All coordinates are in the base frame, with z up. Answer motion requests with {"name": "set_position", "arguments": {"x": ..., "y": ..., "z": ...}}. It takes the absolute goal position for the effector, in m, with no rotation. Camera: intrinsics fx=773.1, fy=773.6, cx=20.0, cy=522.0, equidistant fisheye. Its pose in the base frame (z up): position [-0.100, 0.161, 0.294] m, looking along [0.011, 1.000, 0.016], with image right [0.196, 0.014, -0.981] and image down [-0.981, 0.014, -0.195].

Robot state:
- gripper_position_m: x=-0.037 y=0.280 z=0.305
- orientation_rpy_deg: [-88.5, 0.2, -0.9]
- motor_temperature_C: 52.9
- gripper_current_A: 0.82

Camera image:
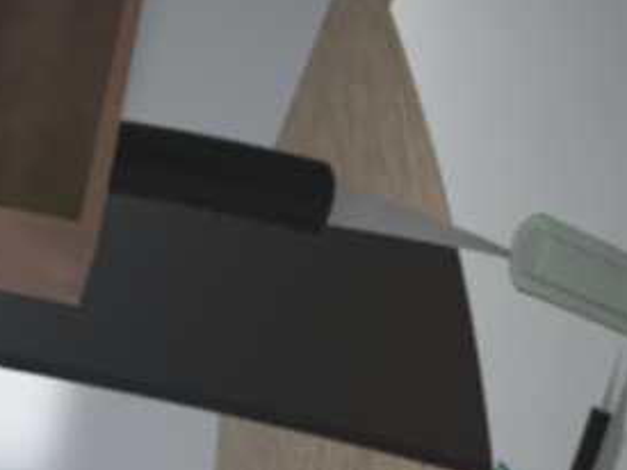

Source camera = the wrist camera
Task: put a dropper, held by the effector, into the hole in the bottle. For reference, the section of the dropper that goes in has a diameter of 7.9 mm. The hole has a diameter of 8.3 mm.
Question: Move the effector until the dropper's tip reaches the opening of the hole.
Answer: {"name": "set_position", "arguments": {"x": -0.037, "y": 0.277, "z": 0.303}}
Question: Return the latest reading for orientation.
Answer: [-88.5, 0.2, -0.9]
